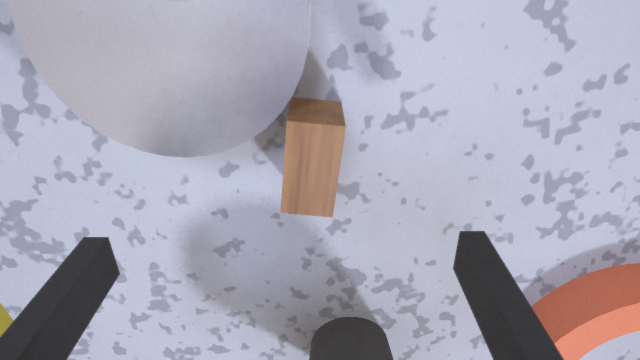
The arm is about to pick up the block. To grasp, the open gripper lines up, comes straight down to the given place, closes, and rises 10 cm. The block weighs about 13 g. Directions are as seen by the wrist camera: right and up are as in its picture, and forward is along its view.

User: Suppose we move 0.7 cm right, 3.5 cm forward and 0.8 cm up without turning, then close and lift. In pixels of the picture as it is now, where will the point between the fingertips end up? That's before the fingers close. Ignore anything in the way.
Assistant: [311, 214]

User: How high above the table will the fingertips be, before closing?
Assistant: 2.4 cm

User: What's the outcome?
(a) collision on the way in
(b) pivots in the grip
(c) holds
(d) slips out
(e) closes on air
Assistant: c
